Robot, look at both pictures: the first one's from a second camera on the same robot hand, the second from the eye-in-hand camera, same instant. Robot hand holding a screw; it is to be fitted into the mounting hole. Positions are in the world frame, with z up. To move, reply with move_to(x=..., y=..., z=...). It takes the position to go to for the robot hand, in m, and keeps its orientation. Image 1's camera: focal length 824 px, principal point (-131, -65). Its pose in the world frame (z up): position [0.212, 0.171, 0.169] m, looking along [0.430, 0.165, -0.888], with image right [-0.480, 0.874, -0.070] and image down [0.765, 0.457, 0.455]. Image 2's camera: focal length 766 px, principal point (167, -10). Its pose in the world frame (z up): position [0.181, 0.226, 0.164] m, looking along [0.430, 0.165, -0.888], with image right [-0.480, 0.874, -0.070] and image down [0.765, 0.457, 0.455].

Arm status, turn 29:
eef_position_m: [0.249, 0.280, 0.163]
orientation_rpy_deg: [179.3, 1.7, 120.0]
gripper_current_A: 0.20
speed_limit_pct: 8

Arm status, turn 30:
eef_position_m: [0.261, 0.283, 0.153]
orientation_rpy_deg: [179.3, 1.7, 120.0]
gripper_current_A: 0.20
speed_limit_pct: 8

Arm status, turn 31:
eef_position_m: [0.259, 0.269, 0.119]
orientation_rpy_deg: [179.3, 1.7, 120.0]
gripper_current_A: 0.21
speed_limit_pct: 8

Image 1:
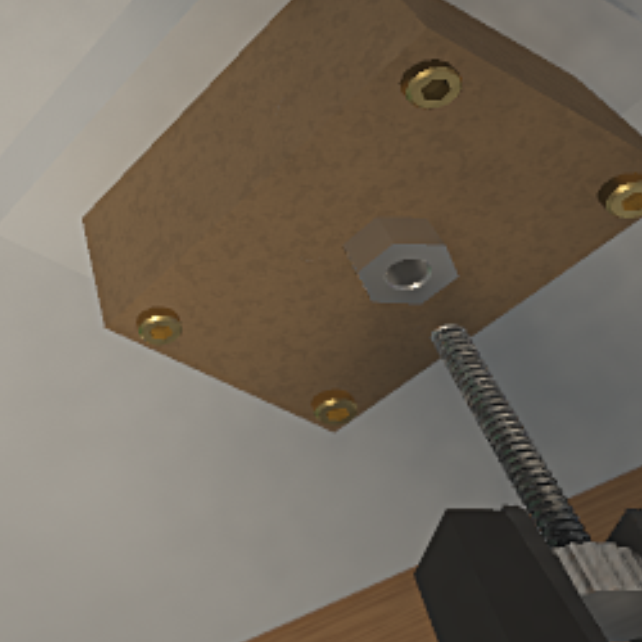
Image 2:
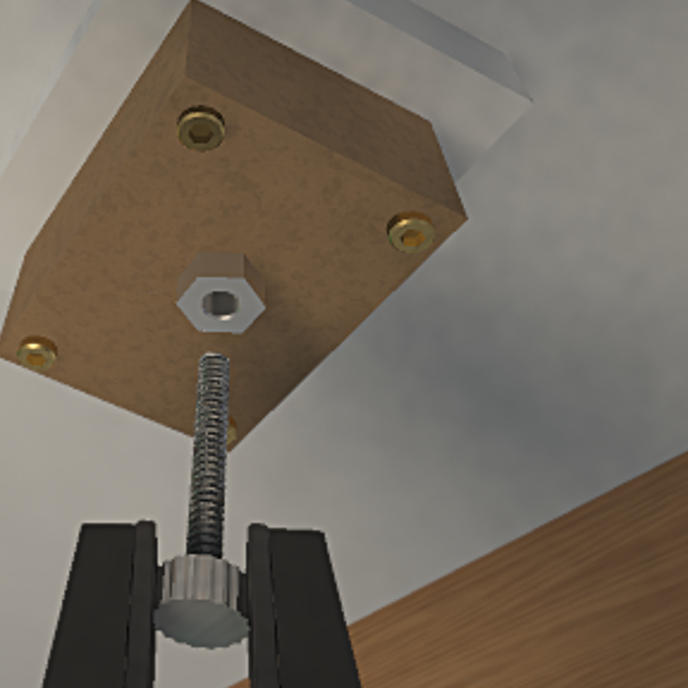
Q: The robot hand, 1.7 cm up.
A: move_to(x=0.259, y=0.269, z=0.136)

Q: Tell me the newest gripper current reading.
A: 0.21 A
